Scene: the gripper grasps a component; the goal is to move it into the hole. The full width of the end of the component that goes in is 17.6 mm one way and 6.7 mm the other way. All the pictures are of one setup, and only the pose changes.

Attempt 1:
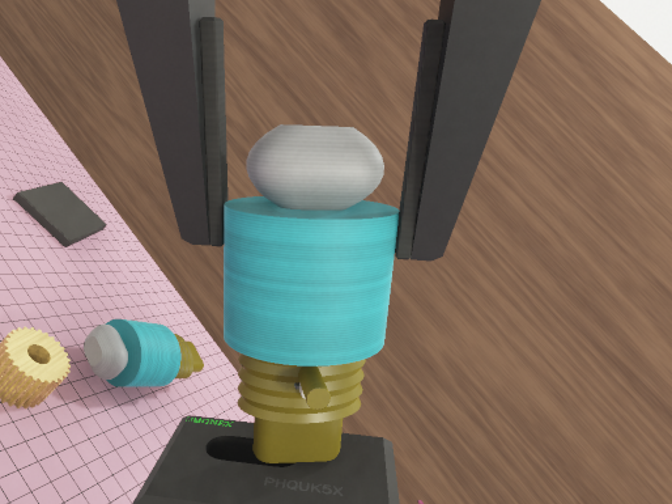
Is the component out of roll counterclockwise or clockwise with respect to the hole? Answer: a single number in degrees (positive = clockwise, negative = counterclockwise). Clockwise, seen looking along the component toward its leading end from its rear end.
-15
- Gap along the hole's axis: 1 mm

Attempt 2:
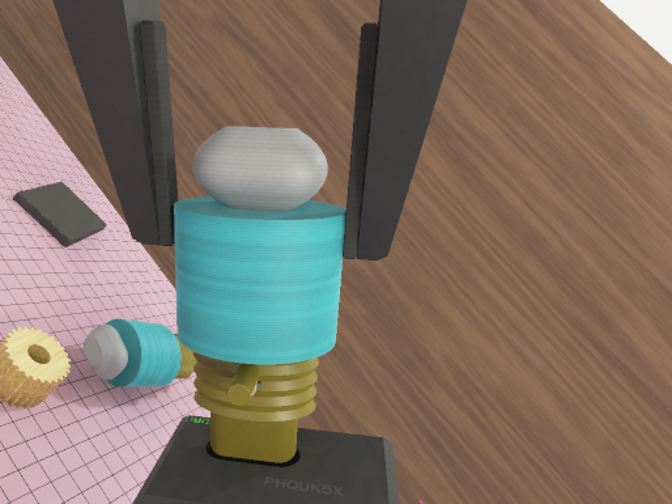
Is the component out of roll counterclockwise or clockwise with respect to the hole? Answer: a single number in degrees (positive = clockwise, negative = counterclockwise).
0
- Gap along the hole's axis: 0 mm

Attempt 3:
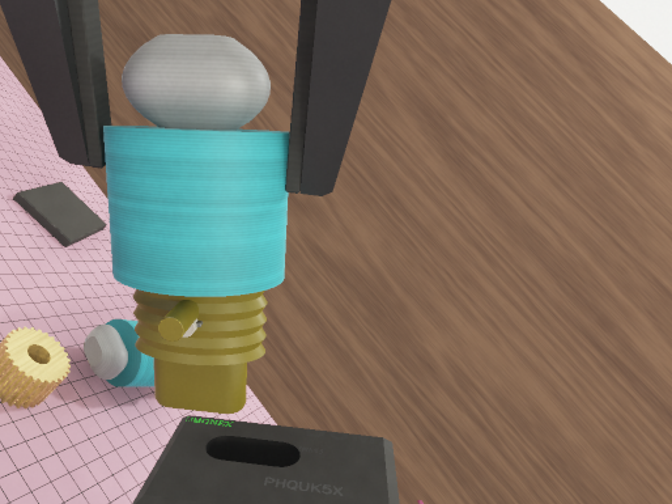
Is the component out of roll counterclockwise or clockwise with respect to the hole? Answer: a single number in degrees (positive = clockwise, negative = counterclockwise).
0
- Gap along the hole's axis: 13 mm

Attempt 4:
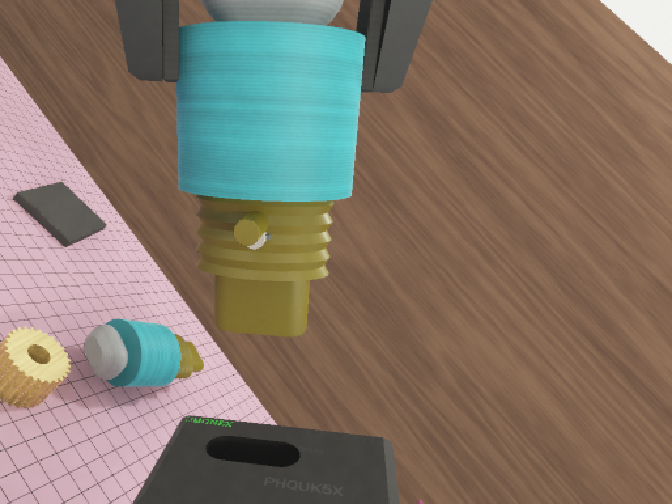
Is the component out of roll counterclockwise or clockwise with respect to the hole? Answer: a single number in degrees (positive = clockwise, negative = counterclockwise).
0
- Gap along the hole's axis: 27 mm

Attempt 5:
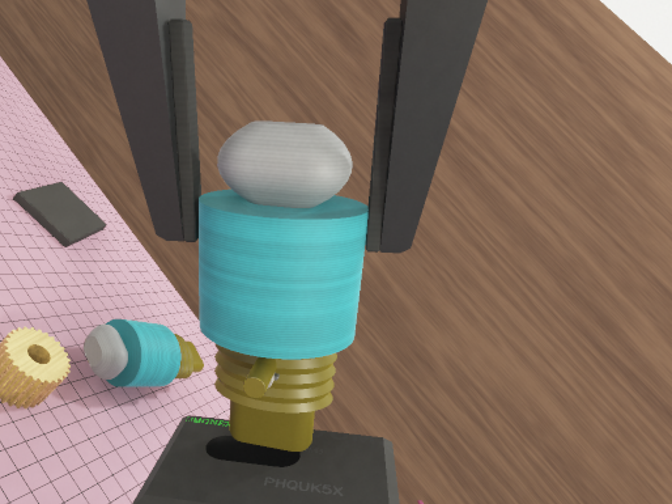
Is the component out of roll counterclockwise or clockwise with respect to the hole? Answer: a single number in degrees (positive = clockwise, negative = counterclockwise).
5
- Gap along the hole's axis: 1 mm

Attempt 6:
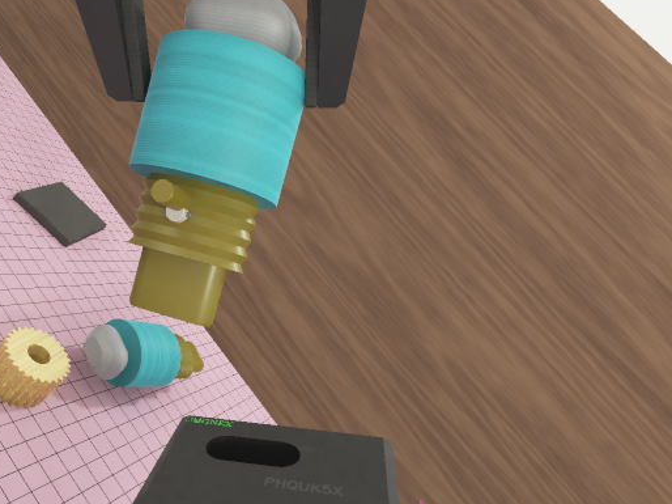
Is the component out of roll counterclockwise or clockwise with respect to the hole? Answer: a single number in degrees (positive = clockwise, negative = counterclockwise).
8
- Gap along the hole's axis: 27 mm

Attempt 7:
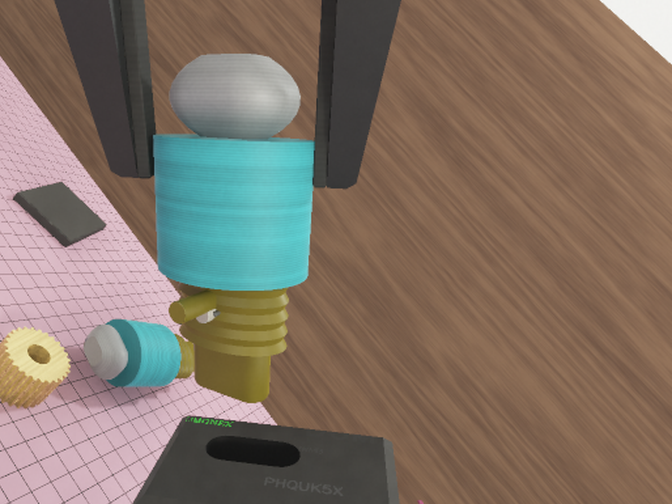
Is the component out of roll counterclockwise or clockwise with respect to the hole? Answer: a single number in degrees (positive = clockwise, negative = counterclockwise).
24
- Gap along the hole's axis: 11 mm
